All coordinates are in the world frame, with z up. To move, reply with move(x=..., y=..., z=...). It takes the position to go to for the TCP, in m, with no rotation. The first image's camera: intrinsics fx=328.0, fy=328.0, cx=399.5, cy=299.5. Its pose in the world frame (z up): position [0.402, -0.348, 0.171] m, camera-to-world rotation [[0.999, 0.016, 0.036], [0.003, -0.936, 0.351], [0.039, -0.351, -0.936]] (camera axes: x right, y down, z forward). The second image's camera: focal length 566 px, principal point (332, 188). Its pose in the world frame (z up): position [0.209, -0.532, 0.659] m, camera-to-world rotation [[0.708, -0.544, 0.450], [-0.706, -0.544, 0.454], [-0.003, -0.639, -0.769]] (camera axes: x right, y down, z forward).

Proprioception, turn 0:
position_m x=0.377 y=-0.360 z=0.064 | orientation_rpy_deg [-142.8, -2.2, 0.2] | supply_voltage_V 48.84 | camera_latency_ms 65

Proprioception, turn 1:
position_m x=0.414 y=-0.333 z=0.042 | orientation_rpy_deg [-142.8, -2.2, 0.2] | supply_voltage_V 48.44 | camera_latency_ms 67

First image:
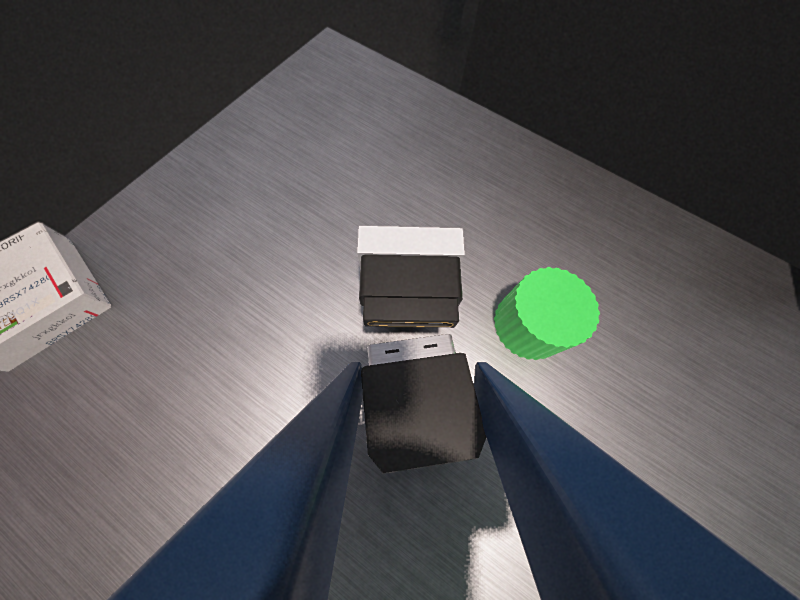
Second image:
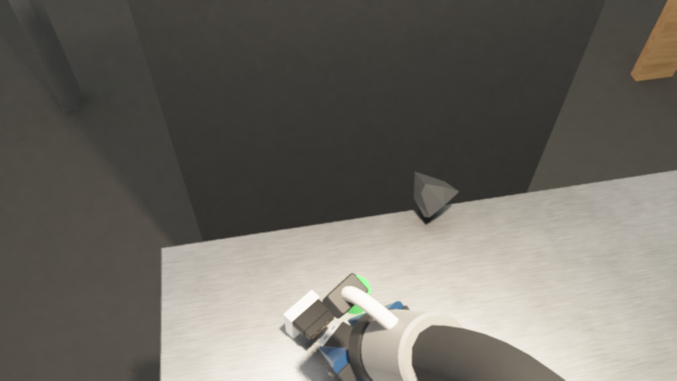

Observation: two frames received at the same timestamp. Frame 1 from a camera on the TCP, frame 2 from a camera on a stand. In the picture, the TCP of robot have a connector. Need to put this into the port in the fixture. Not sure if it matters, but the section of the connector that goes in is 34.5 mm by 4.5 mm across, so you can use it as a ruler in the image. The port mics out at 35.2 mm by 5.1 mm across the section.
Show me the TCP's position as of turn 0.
x=0.377 y=-0.360 z=0.064
